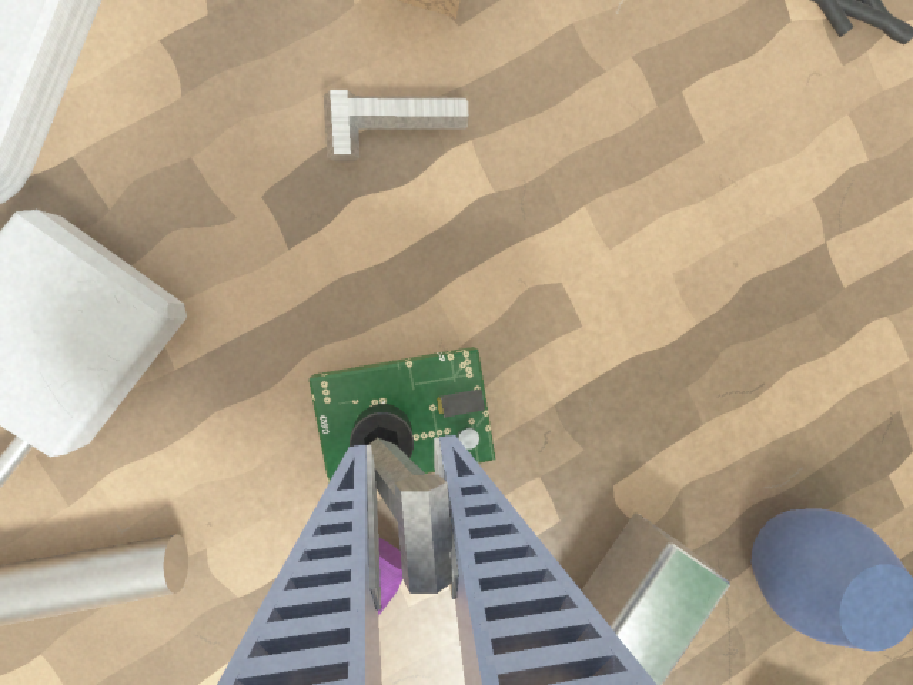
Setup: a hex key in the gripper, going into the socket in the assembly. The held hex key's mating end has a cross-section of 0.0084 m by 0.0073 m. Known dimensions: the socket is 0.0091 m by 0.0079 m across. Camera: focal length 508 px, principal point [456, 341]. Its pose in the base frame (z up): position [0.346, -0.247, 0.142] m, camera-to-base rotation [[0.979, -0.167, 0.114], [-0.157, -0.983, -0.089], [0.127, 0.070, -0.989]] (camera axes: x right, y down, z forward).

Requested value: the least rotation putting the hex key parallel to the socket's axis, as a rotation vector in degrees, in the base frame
[-1, -13, 0]
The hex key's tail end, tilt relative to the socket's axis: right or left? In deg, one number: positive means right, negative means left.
13
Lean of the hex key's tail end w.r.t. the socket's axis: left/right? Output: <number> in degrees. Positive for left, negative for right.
-13
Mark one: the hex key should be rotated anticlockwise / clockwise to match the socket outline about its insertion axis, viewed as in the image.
anticlockwise
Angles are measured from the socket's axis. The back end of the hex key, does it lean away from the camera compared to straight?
No
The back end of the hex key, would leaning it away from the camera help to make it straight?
Yes
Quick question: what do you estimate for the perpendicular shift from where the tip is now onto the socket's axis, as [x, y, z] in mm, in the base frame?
[0.3, -0.6, 0.0]
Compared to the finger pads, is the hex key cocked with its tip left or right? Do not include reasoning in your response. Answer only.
Left
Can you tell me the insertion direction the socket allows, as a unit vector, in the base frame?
[0.00, 0.00, -1.00]
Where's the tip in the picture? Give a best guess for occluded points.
[378, 456]
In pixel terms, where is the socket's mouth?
[381, 444]
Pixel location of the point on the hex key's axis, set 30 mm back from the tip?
[417, 502]
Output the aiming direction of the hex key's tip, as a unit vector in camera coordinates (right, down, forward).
[-0.35, -0.04, 0.94]
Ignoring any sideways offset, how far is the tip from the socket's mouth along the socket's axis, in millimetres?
11 mm
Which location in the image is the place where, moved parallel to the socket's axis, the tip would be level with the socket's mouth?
[380, 442]
